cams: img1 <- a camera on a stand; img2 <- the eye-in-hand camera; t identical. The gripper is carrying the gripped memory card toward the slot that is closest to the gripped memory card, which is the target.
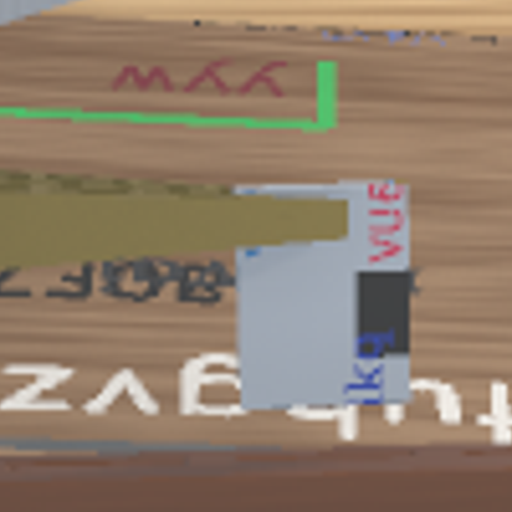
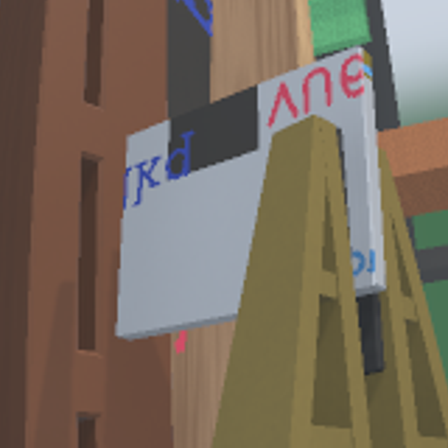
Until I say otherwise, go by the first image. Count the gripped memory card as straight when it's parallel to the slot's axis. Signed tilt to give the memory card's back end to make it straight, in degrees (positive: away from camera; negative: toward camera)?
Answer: +7.4°
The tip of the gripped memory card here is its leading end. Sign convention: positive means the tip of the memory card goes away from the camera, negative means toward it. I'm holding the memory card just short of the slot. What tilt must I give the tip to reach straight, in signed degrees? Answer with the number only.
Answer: -7.4
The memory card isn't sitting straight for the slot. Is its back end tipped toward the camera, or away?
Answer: Toward
